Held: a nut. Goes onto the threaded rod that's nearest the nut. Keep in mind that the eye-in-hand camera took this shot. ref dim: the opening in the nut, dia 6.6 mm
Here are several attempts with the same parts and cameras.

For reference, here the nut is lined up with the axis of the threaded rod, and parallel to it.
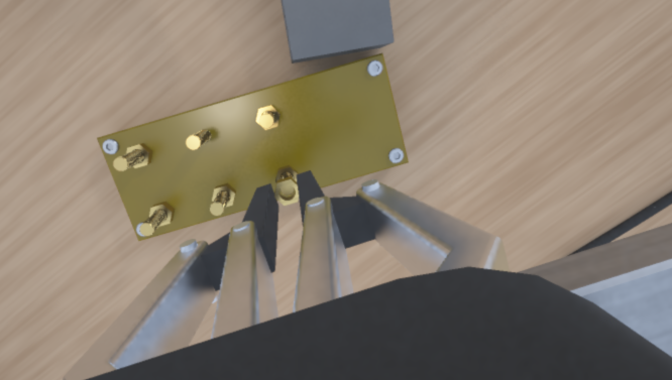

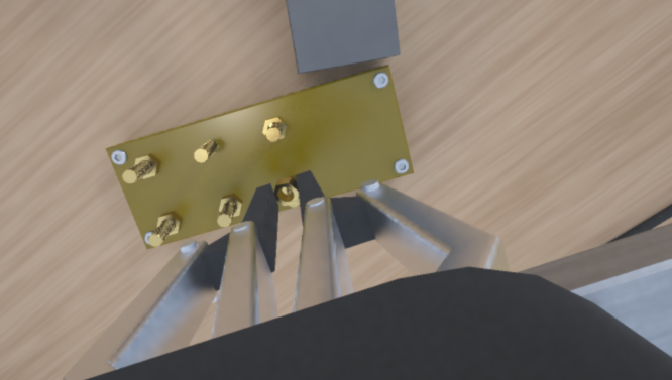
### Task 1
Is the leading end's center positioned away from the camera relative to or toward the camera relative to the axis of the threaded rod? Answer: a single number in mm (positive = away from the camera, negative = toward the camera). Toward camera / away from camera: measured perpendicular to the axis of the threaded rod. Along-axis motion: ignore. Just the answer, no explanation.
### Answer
-6.1
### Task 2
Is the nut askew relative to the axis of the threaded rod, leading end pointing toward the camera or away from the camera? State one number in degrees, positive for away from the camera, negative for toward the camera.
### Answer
-15

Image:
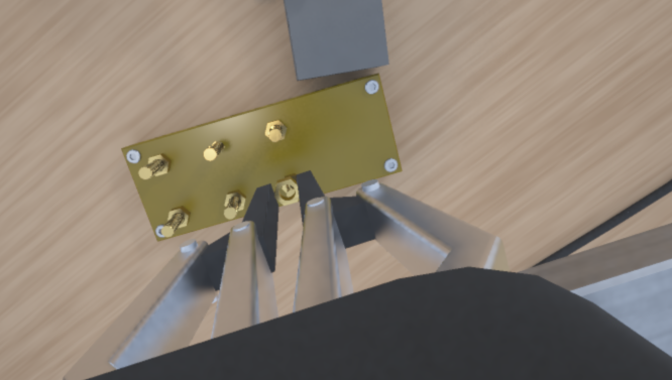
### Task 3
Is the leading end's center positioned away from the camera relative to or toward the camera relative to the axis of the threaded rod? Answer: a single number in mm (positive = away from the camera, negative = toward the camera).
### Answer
-8.0
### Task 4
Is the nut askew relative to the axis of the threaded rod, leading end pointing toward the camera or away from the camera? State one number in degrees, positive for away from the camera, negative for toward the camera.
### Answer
0

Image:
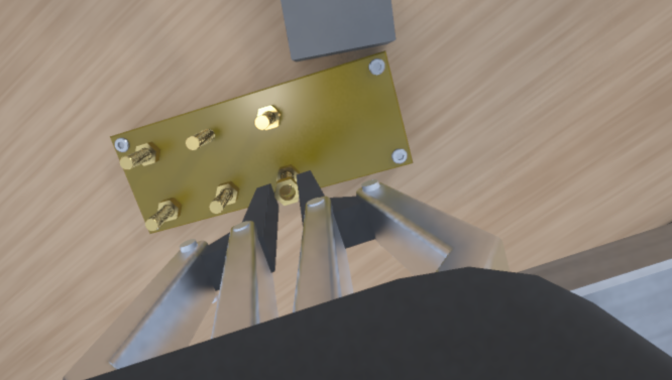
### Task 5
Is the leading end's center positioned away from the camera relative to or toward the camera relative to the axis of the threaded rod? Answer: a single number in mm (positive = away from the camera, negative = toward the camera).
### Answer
-1.3
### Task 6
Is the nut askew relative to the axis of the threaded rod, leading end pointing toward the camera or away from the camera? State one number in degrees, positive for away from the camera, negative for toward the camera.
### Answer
+4

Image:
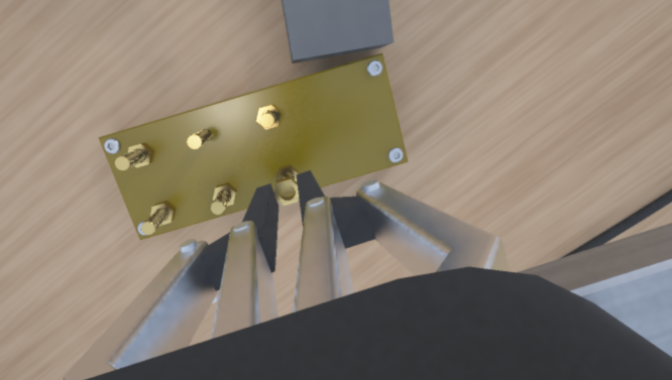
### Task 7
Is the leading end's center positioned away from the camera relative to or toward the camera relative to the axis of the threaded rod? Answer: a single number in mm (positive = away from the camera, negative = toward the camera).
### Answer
+0.1
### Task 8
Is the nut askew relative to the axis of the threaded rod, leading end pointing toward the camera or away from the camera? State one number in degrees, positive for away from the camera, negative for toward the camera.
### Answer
0

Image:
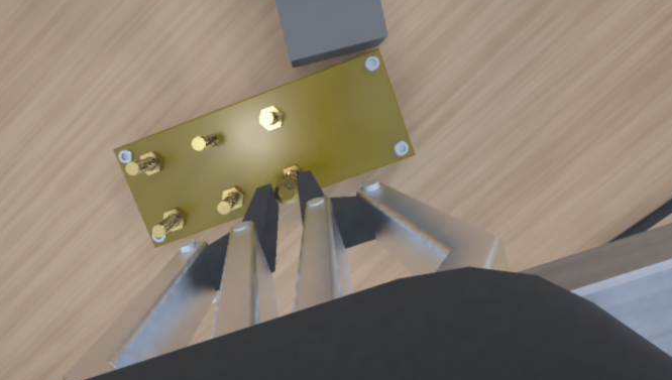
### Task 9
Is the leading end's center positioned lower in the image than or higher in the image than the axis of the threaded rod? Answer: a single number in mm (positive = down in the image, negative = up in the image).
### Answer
+1.7
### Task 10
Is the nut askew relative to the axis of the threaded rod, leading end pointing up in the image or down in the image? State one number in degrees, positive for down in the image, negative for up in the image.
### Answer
-2

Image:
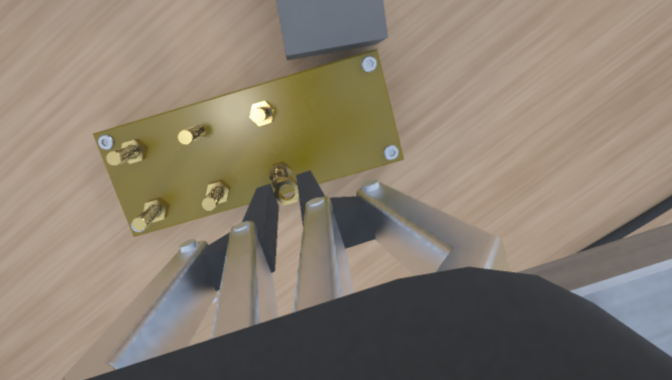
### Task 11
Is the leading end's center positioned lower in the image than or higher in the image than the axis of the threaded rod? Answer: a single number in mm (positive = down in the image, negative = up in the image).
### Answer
+2.1
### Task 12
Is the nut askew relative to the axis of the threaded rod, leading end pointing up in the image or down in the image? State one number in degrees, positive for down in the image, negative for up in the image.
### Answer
+1

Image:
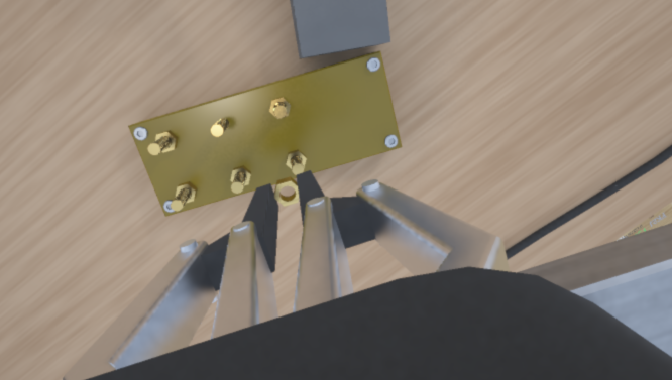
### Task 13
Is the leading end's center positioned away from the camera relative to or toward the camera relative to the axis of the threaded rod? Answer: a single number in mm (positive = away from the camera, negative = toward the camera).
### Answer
0.0
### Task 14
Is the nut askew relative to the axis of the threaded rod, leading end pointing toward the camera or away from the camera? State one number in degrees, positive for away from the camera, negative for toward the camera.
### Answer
-5
